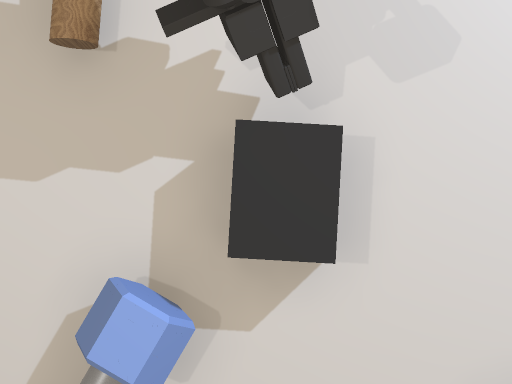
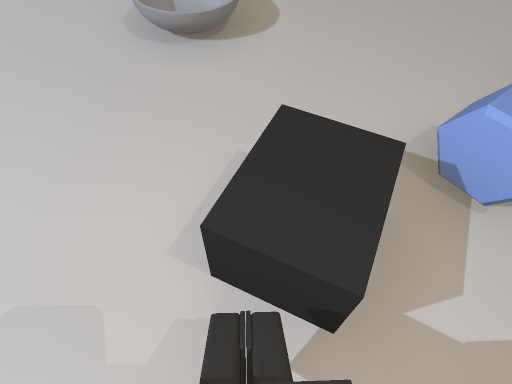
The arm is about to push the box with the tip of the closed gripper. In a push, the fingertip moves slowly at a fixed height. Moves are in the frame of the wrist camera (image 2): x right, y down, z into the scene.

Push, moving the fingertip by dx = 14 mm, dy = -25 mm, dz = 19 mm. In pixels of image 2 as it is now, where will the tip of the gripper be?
(284, 254)

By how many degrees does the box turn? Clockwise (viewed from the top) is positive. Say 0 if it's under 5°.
0
